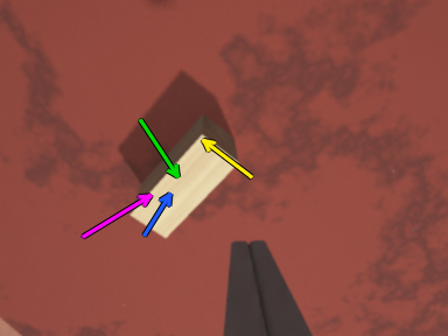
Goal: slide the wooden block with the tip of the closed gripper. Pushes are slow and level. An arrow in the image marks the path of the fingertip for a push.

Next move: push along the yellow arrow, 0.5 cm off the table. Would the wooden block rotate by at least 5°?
Yes
